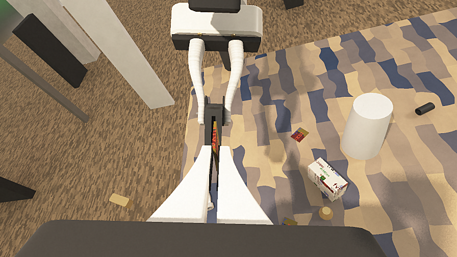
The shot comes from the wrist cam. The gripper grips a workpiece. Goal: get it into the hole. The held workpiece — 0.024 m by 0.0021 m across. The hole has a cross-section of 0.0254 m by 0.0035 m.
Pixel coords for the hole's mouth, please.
[213, 129]

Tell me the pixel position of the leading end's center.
[216, 133]

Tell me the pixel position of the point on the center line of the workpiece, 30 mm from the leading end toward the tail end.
[215, 157]

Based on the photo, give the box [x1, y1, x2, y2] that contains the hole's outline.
[211, 115, 215, 143]

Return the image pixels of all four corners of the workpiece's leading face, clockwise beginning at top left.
[213, 121], [216, 121], [219, 145], [217, 145]

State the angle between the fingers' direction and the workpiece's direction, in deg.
5 deg

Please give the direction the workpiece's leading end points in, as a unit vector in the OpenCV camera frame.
[-0.01, -0.54, 0.84]

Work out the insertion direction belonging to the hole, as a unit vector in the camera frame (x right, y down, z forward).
[-0.01, -0.25, 0.97]

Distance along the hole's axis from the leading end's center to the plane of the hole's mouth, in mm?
Hard to tell when looking along the axis: about 18 to 41 mm. A look from the side would settle it.

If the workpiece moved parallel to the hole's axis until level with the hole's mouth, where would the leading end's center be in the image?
[217, 127]

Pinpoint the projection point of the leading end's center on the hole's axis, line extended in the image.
[212, 135]

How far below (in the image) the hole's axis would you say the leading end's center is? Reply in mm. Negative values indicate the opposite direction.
-1.8

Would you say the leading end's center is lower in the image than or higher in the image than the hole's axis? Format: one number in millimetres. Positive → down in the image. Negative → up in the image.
-1.8

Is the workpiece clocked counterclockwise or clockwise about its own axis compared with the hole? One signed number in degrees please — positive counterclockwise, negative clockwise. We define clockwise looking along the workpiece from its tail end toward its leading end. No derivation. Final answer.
+8

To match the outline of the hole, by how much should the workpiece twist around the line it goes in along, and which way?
Clockwise, 8°.

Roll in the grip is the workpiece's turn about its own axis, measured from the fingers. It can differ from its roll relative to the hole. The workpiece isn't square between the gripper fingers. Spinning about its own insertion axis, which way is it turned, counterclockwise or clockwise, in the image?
counterclockwise

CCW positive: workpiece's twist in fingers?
+8°

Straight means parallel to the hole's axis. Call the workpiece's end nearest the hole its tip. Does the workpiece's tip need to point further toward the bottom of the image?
Yes

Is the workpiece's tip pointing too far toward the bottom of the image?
No
